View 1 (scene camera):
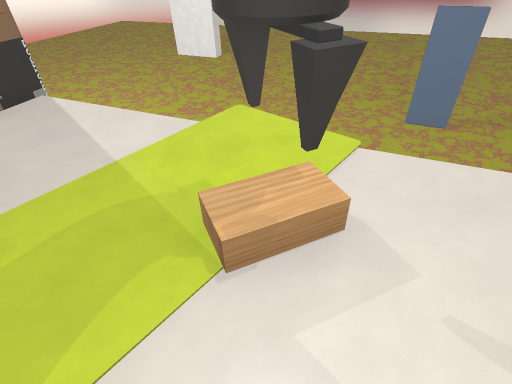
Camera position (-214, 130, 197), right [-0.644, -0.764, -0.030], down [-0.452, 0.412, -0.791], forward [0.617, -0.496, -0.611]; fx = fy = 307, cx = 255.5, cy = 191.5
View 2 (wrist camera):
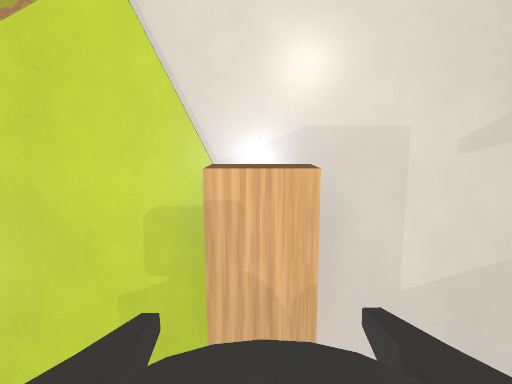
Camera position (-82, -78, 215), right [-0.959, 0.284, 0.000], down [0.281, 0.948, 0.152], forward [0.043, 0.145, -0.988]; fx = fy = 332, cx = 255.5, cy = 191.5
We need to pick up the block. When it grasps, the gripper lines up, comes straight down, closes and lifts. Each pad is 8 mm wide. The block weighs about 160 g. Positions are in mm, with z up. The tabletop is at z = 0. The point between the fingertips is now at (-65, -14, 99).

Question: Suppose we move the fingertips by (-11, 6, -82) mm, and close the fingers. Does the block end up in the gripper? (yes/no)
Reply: no

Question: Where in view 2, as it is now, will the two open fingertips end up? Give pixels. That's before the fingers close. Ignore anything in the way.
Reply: (217, 255) and (340, 252)
